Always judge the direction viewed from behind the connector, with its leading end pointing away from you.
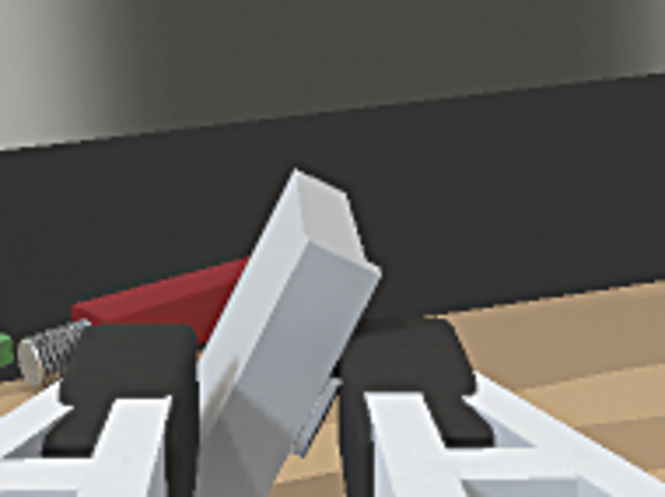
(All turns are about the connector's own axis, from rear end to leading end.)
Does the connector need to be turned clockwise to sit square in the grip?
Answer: No
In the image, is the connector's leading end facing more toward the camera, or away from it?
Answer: Away
